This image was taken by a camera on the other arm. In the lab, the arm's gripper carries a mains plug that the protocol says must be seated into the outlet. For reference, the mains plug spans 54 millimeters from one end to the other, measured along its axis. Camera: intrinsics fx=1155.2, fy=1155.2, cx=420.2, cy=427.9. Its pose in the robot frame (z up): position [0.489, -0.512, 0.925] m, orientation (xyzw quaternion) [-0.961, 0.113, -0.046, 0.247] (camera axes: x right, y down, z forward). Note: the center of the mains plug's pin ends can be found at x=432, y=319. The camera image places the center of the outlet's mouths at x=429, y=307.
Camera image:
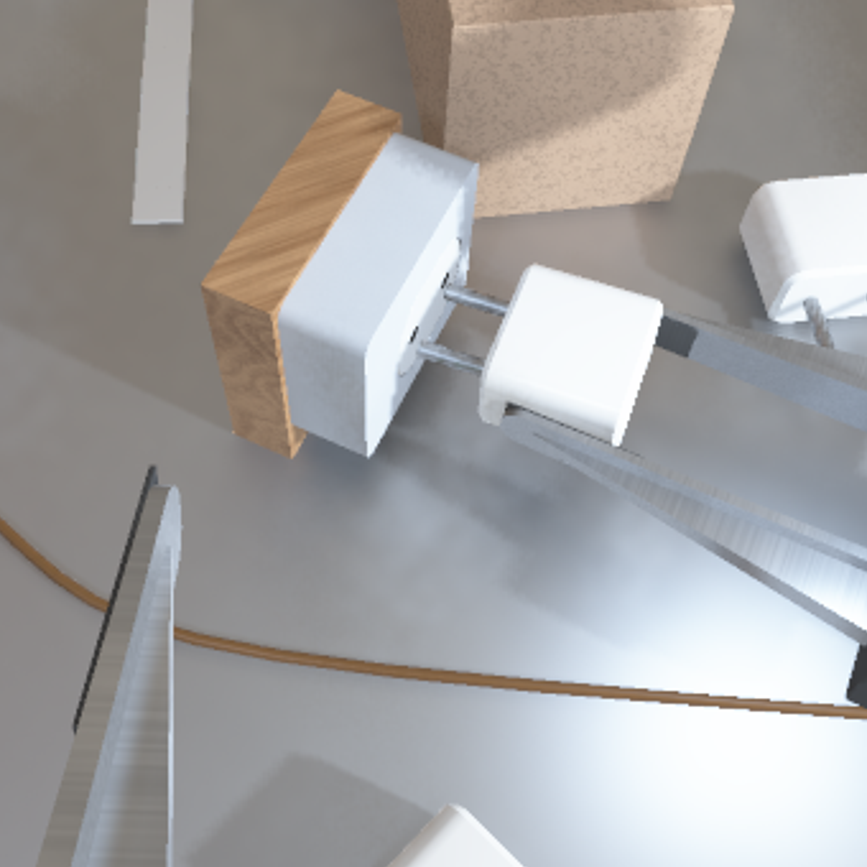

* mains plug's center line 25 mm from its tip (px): x=527, y=348
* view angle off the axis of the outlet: 78°
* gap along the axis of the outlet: 2 mm
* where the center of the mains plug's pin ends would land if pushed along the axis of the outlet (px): x=423, y=315

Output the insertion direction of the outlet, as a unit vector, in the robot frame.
[-0.78, 0.63, 0.00]

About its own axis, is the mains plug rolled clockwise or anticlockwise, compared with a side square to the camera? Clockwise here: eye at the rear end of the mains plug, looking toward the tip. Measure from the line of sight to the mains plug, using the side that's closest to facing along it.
clockwise

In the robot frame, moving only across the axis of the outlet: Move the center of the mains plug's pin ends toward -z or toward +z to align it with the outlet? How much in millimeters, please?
1 mm -z

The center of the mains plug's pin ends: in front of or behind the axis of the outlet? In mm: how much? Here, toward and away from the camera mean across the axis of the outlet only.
Unclear from this view: somewhere between 8 mm in front and 5 mm behind. A closer look or another angle would help.

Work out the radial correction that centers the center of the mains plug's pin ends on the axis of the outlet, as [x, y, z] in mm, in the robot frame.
[2.2, 2.7, -0.9]

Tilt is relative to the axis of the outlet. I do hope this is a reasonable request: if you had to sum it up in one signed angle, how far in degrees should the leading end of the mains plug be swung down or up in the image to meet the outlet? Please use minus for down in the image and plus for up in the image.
+5°

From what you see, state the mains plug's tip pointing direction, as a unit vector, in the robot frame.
[-0.82, 0.57, -0.05]
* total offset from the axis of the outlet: 4 mm
